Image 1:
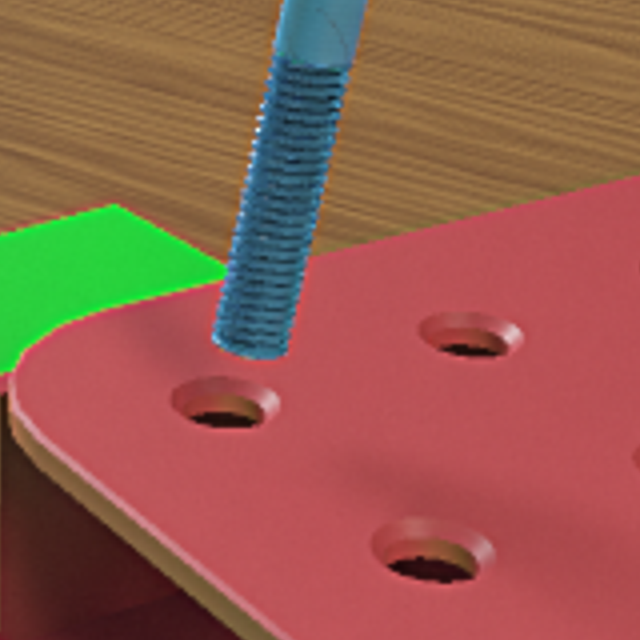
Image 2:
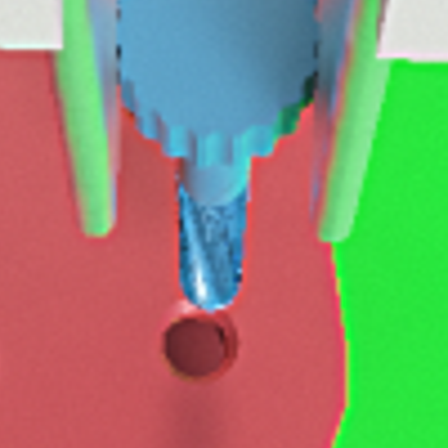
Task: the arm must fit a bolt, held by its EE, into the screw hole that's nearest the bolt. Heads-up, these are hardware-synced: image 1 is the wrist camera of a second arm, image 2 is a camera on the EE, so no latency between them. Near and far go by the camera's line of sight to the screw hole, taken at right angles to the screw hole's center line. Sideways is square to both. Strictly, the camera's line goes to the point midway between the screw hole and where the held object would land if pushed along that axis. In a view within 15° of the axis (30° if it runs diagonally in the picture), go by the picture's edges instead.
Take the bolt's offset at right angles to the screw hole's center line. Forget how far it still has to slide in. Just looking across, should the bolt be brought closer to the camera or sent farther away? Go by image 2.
closer

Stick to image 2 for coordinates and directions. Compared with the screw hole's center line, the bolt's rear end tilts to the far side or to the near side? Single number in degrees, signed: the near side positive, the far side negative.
6

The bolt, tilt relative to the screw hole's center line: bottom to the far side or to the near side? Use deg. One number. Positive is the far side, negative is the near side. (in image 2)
6
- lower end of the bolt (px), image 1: (248, 345)
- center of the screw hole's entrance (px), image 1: (224, 402)
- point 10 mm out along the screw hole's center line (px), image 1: (231, 285)
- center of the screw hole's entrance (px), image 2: (196, 341)
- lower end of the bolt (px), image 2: (210, 280)
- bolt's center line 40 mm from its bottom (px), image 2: (217, 57)
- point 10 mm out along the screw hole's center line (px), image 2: (216, 301)
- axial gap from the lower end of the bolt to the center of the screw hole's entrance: 6.5 mm
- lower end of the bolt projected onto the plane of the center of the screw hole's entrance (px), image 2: (197, 307)
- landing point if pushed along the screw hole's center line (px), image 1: (243, 422)

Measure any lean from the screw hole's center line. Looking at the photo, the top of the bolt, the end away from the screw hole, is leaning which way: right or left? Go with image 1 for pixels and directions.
right

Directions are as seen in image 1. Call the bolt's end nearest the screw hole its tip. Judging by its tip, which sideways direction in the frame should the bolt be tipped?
Right

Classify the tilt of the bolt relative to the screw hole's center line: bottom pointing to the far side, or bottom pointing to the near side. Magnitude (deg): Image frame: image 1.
near side, 6°

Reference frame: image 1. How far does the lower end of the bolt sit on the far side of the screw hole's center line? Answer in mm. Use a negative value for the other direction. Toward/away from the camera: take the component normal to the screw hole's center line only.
-3.0

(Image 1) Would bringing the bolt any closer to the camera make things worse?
Yes
